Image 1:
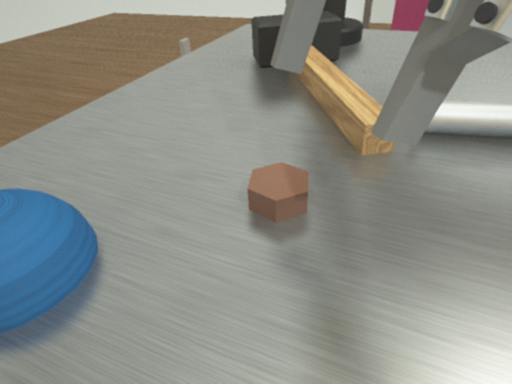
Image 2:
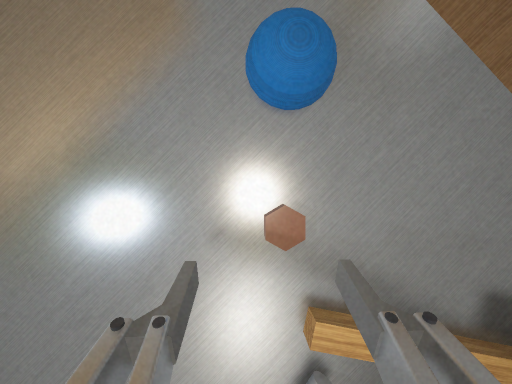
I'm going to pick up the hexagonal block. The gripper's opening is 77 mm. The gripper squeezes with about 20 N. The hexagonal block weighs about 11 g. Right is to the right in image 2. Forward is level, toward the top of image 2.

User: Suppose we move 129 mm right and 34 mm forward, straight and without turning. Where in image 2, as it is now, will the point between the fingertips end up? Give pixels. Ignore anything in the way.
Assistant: [495, 210]

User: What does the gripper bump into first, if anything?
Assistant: Nothing

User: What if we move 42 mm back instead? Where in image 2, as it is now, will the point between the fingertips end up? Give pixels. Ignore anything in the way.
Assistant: [267, 346]

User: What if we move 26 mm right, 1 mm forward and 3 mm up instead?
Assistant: [315, 271]

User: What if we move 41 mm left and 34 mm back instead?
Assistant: [193, 333]

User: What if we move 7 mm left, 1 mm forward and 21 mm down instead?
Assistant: [254, 258]

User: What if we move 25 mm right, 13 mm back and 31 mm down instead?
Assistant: [300, 273]

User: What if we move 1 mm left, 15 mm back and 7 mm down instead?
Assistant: [264, 293]

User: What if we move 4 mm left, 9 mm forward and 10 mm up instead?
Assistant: [261, 262]

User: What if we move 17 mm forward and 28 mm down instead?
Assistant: [264, 231]
